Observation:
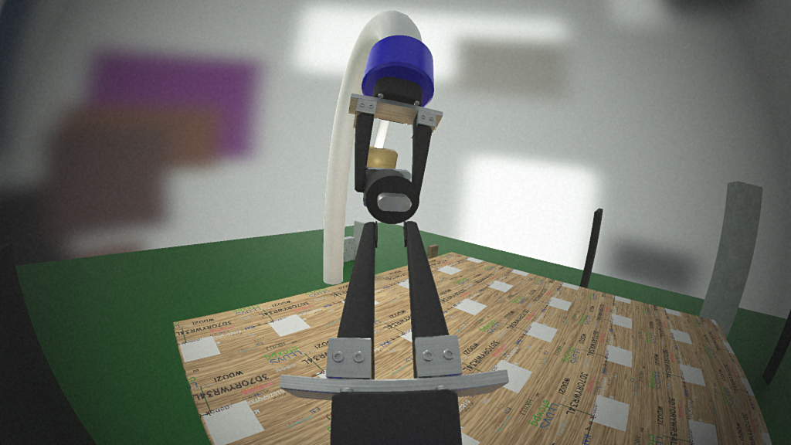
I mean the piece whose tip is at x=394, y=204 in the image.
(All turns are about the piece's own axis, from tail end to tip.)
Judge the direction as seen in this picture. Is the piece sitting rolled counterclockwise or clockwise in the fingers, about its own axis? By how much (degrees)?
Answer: 6 degrees counterclockwise

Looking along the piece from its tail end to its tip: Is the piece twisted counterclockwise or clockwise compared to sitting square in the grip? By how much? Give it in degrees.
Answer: 6 degrees clockwise

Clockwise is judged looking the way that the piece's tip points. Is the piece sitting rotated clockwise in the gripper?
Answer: yes
